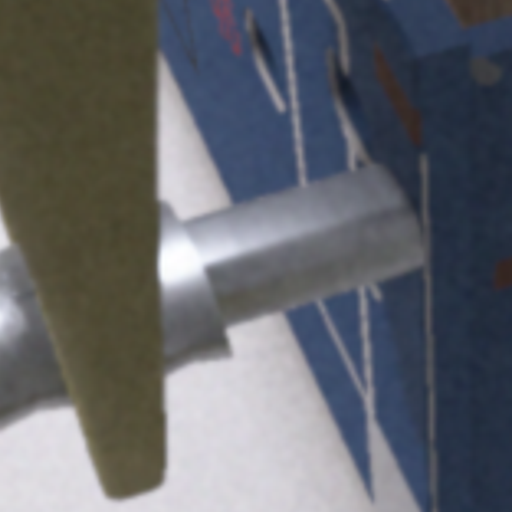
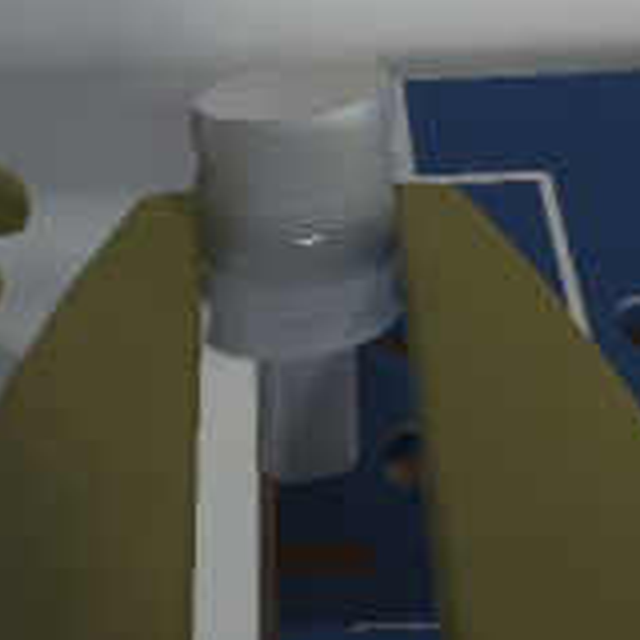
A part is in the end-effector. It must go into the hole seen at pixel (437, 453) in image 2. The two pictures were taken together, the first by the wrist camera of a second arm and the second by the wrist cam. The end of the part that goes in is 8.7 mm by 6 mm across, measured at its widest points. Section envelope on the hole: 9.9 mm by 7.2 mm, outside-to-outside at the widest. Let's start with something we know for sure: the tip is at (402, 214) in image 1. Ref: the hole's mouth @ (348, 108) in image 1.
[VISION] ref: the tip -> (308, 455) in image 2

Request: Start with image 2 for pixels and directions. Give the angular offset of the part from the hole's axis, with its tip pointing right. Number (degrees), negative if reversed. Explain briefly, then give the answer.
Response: Tip at (308, 455)
30 mm back along its center line: (297, 190)
If it were straight, that would be at (297, 190)
The difference has a component of 0.0 px left
At about 12.4 px/mm, that's 0.0 / 12.4 = 0.0 mm
Its tail end leans asin(0.0 / 30) = 0° that way
Answer: 0

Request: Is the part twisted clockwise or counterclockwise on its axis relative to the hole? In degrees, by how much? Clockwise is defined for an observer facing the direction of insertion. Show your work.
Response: Across its tip, its midline runs from (263, 463) to (353, 447)
Matched to the hole, that would run from (262, 456) to (354, 453)
So it's rolled about 11° counterclockwise
Answer: Counterclockwise, 11 degrees

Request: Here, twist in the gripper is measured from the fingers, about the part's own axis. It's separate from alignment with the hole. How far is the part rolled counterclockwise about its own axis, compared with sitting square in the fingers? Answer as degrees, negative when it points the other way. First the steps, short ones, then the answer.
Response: Across its tip, its midline runs from (263, 463) to (353, 447)
Square in the fingers, that would run from (262, 456) to (354, 453)
So it's rolled about 11° counterclockwise
Answer: 11
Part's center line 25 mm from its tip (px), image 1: (68, 315)
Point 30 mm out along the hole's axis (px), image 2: (440, 188)
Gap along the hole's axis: 0.1 mm
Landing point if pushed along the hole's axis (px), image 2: (308, 456)
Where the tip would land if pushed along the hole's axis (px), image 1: (403, 214)

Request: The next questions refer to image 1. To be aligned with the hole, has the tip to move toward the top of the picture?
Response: Yes

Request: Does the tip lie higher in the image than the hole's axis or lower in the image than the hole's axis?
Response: Lower

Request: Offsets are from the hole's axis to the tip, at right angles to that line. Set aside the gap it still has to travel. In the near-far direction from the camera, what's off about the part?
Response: It's too near the camera.
